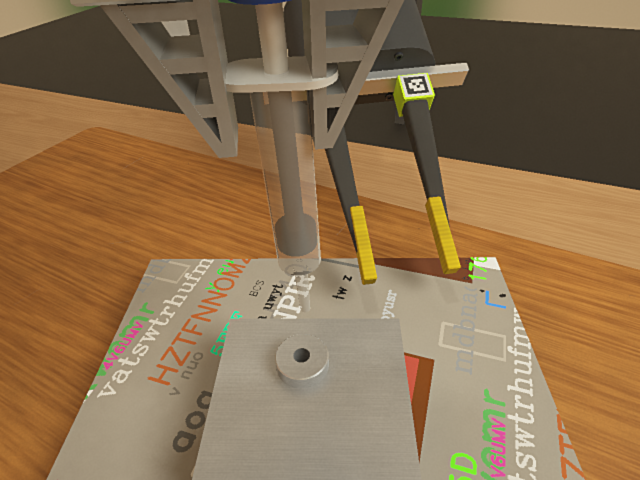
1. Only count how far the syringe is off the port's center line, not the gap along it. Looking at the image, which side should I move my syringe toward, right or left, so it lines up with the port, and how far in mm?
Left, 3 mm
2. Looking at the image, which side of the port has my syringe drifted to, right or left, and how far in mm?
Right, 3 mm
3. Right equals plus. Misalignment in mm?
3 mm
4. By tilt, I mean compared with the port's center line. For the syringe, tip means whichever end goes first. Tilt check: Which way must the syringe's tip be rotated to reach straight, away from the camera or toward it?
The tip must be rotated 2° toward the camera.
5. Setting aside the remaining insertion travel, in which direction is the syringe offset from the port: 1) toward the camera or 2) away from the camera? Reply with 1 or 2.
1
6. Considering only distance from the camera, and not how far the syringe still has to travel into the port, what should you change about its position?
Move it farther from the camera
